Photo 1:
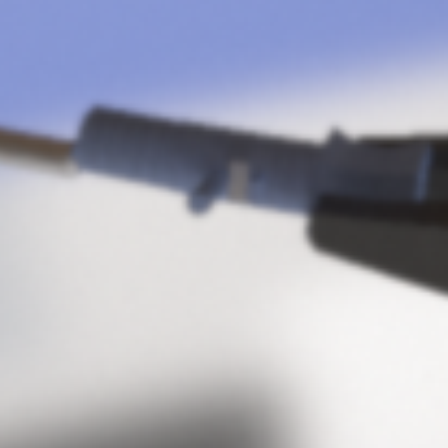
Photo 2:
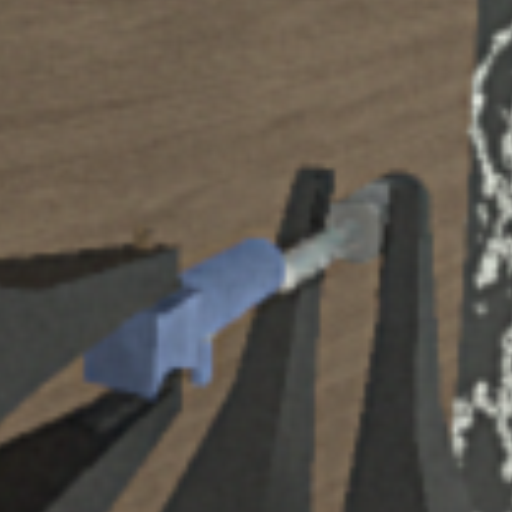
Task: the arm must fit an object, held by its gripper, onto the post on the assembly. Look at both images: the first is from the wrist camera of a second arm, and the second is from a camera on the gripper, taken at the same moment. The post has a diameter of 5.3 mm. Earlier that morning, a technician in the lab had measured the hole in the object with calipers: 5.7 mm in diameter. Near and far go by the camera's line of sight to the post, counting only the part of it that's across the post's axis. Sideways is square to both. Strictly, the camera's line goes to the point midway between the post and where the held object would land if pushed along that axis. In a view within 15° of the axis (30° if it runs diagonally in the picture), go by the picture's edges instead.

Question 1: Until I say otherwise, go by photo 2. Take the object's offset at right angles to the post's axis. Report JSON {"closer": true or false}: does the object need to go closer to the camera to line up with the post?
{"closer": true}

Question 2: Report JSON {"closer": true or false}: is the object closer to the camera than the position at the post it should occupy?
{"closer": false}
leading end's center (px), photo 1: (88, 138)
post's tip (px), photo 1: (81, 161)
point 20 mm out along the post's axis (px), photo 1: (227, 185)
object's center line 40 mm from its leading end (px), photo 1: (390, 190)
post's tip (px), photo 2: (276, 277)
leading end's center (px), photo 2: (259, 265)
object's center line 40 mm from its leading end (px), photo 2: (133, 340)
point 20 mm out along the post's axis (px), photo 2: (215, 311)
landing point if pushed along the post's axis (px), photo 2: (259, 265)
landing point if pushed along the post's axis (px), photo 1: (86, 137)

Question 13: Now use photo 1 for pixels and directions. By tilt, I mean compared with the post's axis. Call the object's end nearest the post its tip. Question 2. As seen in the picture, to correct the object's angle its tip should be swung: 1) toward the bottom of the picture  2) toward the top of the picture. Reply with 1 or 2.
1

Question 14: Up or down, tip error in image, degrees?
Up 2°

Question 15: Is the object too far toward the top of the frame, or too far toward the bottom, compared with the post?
Too far toward the top

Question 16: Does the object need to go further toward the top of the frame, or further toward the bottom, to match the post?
Further toward the bottom
